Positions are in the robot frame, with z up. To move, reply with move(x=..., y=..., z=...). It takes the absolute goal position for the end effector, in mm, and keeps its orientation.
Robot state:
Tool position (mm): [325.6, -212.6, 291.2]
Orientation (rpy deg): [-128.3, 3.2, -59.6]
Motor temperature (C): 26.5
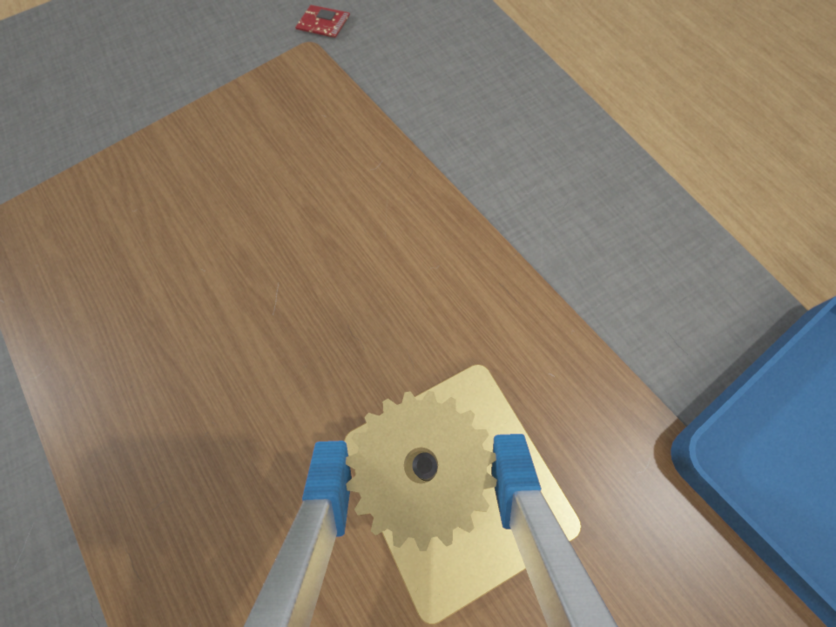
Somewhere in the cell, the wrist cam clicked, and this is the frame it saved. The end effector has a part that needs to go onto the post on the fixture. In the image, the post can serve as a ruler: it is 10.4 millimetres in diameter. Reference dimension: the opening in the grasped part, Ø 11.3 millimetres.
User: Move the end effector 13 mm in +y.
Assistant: move(x=325.6, y=-199.6, z=291.2)
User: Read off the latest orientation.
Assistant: [-128.3, 3.2, -59.6]
